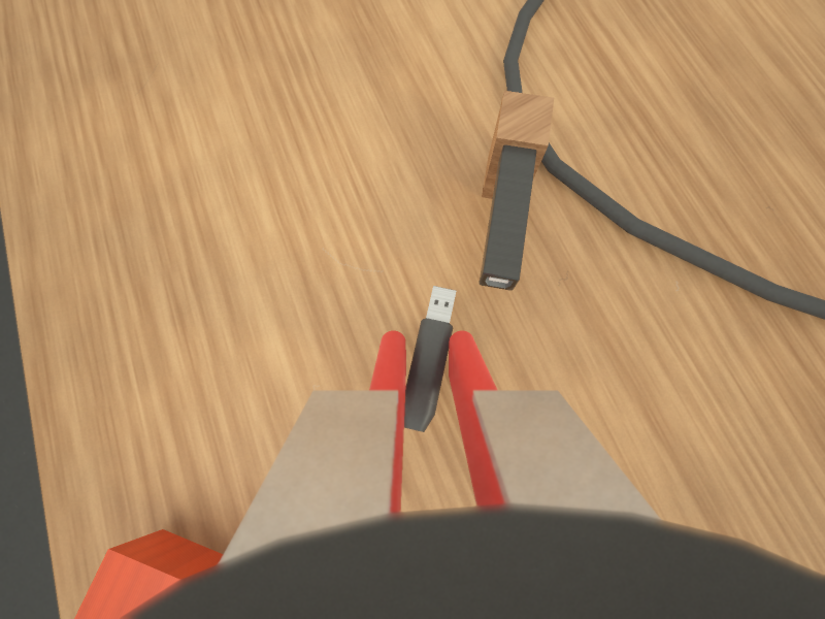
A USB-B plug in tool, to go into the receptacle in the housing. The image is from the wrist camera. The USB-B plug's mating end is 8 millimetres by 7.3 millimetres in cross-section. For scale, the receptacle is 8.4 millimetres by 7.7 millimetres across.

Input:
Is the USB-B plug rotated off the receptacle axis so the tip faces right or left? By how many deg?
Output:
right, 2°
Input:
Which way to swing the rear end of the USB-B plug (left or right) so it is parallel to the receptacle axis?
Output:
right
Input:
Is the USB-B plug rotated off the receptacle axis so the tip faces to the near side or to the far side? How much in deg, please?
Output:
0°
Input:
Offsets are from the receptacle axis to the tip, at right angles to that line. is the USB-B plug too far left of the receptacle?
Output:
yes
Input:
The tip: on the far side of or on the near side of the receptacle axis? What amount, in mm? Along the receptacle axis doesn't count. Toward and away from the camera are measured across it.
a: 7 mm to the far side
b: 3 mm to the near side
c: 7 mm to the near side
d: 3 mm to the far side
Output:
a
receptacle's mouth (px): (498, 282)
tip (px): (444, 291)
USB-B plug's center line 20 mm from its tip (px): (432, 346)
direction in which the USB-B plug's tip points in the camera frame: [0.22, -0.94, 0.26]
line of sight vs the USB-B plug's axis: 71°
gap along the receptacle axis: 3 mm
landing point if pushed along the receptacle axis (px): (446, 282)
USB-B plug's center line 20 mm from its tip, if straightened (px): (434, 346)
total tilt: 2°
